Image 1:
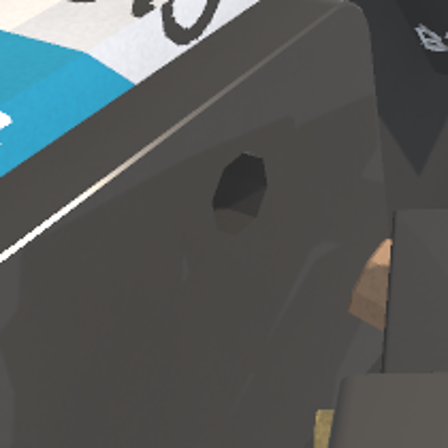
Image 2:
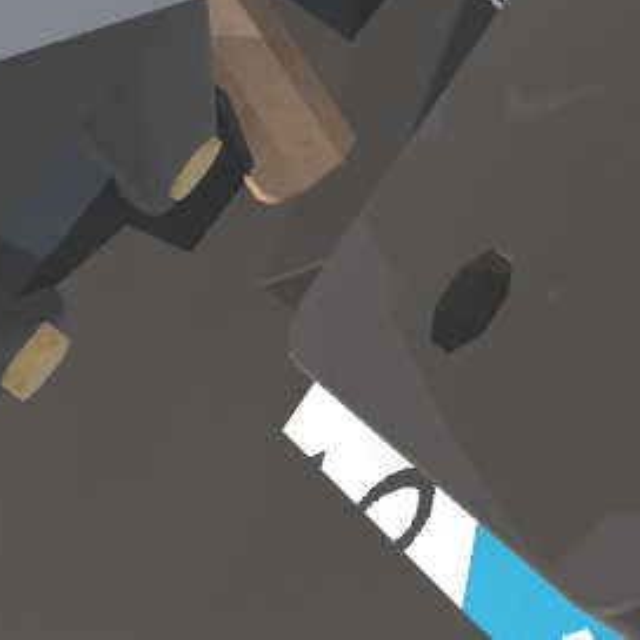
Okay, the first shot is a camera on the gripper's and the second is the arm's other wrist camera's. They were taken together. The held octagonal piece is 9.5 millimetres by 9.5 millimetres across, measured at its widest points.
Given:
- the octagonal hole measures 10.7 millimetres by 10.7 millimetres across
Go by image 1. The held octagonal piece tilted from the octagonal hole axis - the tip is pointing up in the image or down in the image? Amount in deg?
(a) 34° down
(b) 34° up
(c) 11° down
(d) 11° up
d
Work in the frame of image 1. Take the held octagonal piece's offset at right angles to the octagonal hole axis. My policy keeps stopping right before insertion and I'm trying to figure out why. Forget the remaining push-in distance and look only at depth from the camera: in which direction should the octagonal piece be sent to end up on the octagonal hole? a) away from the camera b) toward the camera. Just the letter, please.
a
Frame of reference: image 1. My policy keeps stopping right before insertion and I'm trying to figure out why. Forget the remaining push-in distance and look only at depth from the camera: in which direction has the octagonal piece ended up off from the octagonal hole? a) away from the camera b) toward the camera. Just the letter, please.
b
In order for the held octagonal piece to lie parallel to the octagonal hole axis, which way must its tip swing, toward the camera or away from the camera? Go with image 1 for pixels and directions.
away
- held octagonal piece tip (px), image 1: (368, 273)
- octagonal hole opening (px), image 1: (240, 193)
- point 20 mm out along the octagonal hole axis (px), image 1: (370, 233)
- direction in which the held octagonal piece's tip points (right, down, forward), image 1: [-0.88, -0.45, 0.16]
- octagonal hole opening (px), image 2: (471, 300)
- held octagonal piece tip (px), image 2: (309, 172)
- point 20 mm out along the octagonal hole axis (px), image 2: (313, 186)
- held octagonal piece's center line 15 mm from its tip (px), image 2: (216, 30)
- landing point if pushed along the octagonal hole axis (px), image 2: (502, 313)
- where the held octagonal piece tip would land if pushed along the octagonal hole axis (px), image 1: (210, 222)
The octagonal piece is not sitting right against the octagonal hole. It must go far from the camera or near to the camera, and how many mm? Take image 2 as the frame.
Far from the camera, by 6 mm.
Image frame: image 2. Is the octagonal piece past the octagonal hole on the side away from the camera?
No
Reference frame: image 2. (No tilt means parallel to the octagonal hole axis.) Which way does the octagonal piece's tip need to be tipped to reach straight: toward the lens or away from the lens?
Away from the lens, by 6°.
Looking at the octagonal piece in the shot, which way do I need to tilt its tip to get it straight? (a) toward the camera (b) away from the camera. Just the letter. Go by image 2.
b
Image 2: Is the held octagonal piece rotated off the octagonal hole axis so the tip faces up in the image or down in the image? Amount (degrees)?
down, 20°
